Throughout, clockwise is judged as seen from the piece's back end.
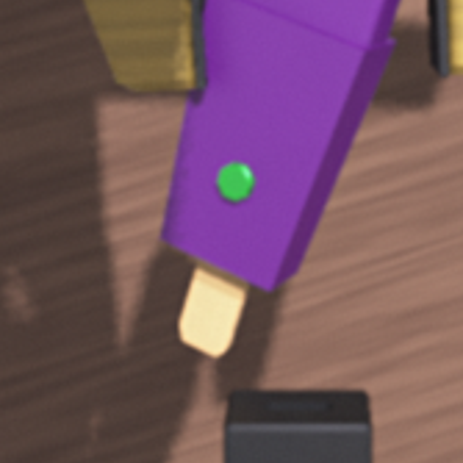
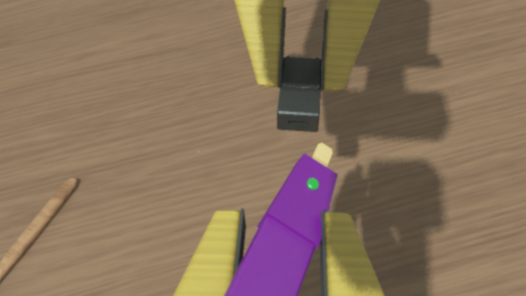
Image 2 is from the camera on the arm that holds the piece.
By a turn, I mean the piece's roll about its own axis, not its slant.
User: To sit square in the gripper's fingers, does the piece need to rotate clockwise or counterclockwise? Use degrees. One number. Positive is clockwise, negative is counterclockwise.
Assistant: -23.8

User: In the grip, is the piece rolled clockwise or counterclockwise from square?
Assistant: clockwise
